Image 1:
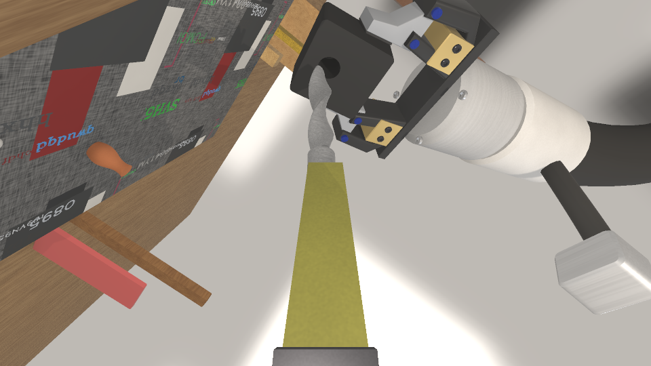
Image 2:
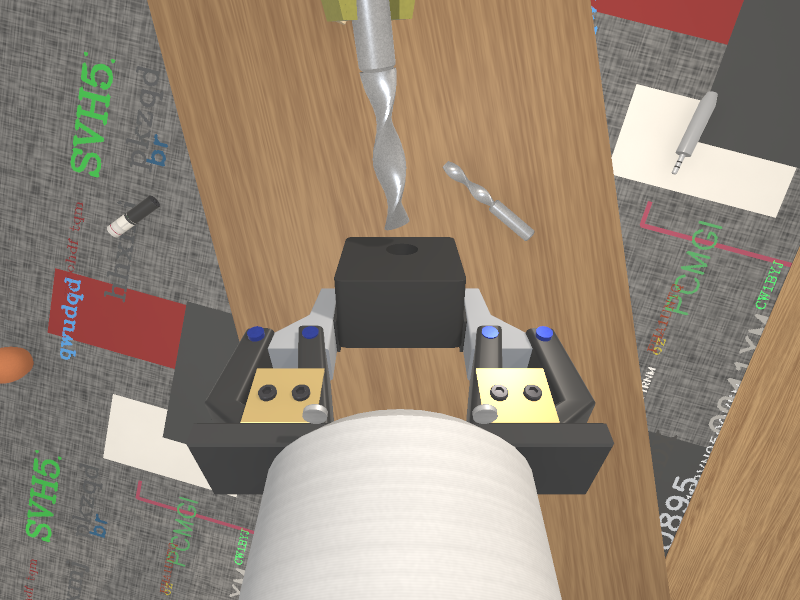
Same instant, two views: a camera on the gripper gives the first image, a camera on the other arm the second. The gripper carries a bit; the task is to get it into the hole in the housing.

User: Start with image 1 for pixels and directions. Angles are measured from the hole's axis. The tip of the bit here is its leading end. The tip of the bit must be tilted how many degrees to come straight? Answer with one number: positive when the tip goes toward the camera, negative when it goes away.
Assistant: -9°

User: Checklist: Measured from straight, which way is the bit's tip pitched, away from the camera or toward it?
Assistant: The tip is pitched 9° toward the camera.

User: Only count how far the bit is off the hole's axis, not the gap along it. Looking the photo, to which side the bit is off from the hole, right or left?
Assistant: Left

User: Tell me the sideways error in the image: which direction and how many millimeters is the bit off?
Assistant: Left, 4 mm

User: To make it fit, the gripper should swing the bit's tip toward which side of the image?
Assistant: Right
